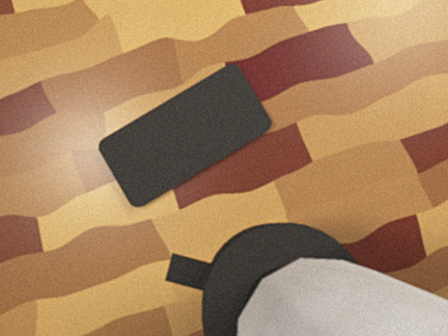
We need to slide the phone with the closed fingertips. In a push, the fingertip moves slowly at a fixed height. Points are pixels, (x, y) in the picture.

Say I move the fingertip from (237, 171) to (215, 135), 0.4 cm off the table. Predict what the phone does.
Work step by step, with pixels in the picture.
In the picture, it goes mostly up.
The center of mass is at (185, 135).
The push's line passes right of the center of mass.
Pushing up, right of the center of mass, turns it counterclockwise.
Answer: It slides, and turns counterclockwise by about 20° (seen from above).
